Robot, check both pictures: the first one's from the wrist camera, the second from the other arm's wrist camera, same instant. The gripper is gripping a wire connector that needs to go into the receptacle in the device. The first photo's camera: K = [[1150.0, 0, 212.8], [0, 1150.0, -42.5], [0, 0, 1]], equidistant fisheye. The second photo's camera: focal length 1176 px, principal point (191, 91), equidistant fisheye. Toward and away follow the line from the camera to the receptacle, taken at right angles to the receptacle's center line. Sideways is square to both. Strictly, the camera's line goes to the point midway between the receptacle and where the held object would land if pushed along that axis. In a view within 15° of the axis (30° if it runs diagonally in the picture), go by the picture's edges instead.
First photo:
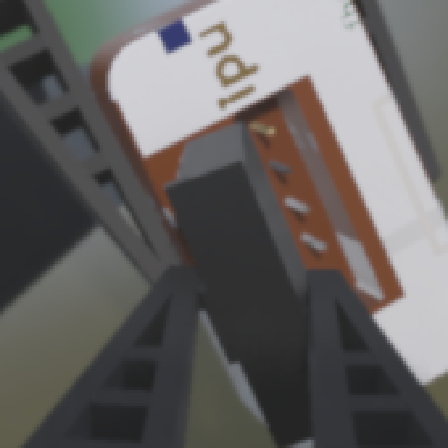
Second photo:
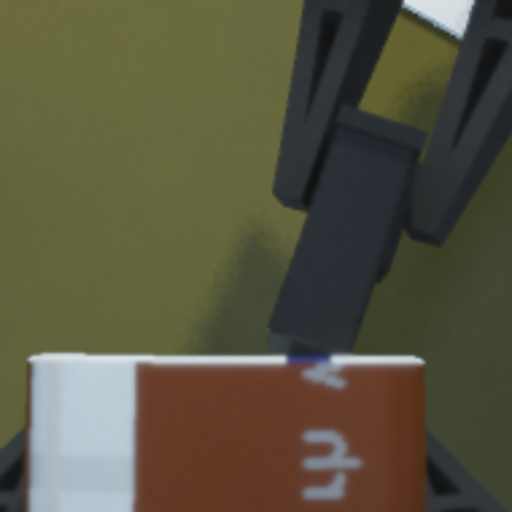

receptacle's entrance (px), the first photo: (310, 211)
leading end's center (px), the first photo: (261, 245)
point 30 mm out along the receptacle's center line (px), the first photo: (406, 257)
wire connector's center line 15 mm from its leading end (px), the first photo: (260, 286)
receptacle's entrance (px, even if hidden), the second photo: (226, 373)
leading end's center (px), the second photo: (304, 353)
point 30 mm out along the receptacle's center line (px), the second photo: (227, 107)
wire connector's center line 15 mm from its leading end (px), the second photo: (348, 225)
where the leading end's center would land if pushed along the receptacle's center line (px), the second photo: (304, 373)
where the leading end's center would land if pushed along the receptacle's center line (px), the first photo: (256, 242)
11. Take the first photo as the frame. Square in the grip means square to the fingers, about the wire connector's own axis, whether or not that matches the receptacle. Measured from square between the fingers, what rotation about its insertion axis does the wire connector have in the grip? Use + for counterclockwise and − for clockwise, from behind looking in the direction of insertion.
23°
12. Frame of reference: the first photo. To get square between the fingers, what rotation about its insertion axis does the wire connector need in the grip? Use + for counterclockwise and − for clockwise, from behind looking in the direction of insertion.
-23°
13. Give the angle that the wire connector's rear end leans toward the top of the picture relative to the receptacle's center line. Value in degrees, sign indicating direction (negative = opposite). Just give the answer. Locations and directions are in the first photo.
-15
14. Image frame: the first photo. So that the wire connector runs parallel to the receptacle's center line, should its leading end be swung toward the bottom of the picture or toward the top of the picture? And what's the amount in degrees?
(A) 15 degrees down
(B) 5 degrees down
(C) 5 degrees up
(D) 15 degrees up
A
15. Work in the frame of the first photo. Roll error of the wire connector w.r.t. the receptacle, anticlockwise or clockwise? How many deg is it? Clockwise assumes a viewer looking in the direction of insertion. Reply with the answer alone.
2 degrees clockwise
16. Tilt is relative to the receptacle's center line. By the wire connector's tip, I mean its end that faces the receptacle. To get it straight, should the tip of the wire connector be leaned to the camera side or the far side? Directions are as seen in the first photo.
Lean it 12° to the camera side.
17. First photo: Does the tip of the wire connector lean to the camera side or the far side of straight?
It leans to the far side, by 12°.
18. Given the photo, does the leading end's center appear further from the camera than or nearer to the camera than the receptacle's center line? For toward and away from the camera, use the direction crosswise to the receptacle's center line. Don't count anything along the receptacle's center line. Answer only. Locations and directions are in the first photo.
nearer
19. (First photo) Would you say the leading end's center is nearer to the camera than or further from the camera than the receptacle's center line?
nearer
